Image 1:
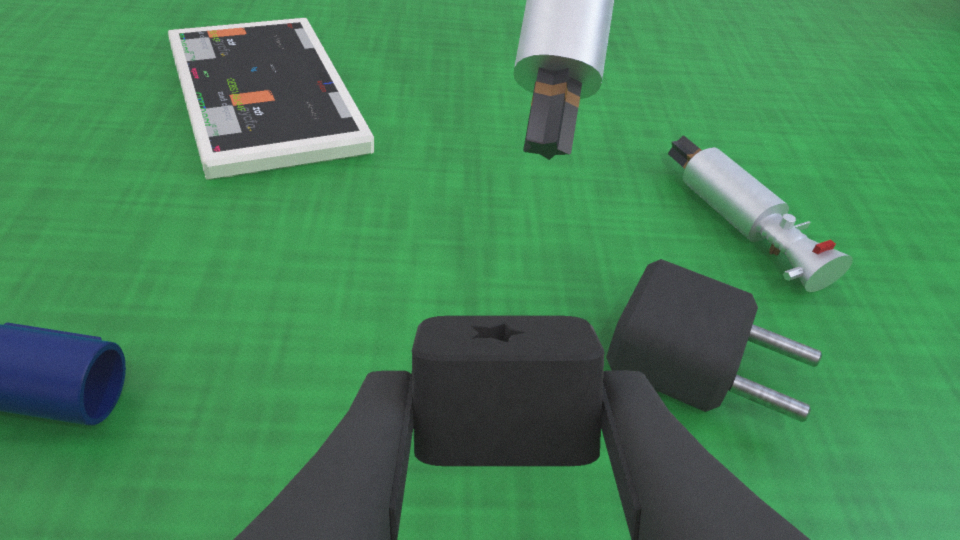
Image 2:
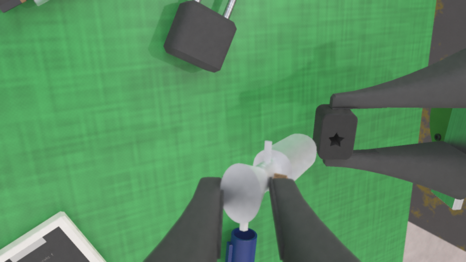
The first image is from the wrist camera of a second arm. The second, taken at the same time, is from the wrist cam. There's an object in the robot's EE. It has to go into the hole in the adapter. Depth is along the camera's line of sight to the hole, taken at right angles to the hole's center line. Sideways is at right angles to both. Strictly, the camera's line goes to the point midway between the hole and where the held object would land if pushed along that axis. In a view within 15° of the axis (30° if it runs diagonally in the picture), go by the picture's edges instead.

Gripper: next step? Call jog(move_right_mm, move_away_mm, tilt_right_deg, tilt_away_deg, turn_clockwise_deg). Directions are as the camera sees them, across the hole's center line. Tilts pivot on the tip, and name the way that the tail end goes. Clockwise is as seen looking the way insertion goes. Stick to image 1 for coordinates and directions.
jog(-7.1, -20.5, -8, -28, 0)
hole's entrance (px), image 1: [496, 331]
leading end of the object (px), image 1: [545, 150]
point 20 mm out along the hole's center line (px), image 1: [497, 195]
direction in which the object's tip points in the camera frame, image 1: [-0.18, 0.95, -0.24]
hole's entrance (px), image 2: [335, 140]
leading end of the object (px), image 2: [308, 144]
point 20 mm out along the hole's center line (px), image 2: [346, 157]
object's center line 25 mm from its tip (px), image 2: [290, 157]
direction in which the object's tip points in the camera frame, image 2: [0.47, -0.16, 0.87]
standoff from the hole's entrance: 24.7 mm
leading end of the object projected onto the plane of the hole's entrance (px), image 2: [299, 124]
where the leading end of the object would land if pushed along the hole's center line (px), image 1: [542, 294]
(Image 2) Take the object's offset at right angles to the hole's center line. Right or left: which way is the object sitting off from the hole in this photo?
left
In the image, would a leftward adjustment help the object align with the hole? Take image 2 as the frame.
No
